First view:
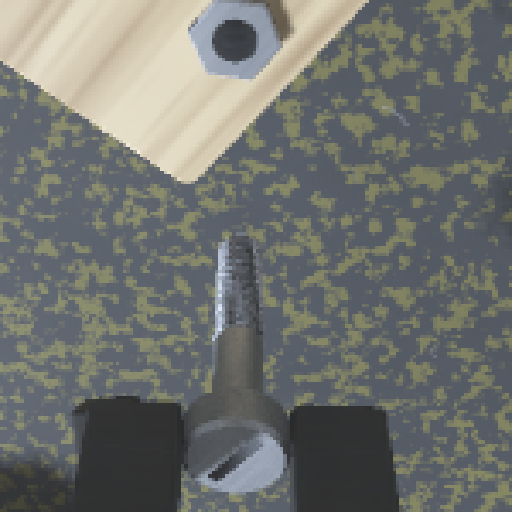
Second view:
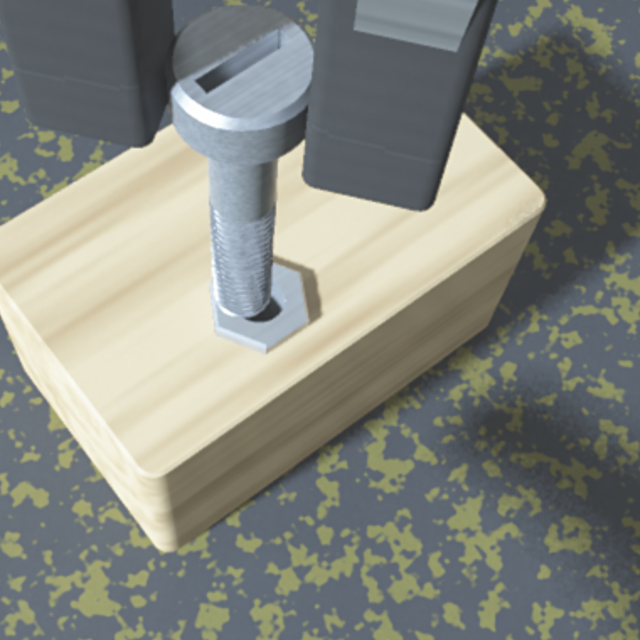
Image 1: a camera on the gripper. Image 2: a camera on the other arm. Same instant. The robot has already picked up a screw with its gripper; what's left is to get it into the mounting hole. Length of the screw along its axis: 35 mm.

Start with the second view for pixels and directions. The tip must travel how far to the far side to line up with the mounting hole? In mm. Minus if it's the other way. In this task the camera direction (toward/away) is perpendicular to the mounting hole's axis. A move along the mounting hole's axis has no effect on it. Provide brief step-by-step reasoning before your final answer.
The second view: tip at (242, 293), mounting hole at (259, 299)
The first view: tip at (241, 250), mounting hole at (235, 41)
Let g be the gap along the axis, d the offset away from the second view's camera, and s the offset to the right in the second view
s ≈ -2.0 mm
In the second view it looks 0.5 mm out along the axis: 0.47 g + 0.88 d + 0.01 s = 0.5
In the first view it looks 27.3 mm out along the axis: 0.42 g - 0.88 d - 0.22 s = 27.3
Solving: g = 30.8 mm, d = -15.8 mm
Answer: +15.8
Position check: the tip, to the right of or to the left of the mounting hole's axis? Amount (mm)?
2.0 mm left
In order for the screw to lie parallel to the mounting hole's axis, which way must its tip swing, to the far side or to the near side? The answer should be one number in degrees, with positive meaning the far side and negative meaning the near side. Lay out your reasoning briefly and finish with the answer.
Tip at (242, 293)
30 mm back along its center line: (243, 105)
If it were straight, that would be at (245, 104)
The difference has a component of 1.1 px to the near side
At about 10.69 px/mm, that's 1.1 / 10.69 = 0.1 mm
Its rear end leans asin(0.1 / 30) = 0° that way
Answer: 0
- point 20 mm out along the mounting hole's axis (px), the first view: (232, 105)
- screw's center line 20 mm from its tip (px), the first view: (238, 356)
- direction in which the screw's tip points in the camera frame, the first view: [0.05, -0.57, 0.82]
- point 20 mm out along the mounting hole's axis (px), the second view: (262, 218)
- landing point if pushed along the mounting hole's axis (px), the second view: (240, 407)
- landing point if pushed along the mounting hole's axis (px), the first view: (243, 133)
